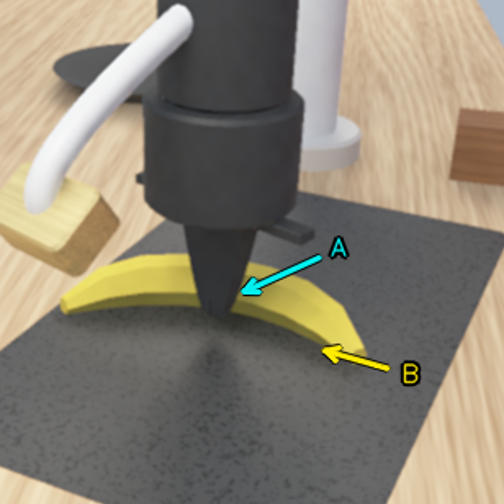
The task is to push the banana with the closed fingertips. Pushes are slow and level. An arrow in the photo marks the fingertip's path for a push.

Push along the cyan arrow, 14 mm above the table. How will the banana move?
It slides, and turns clockwise by about 10° (seen from above).
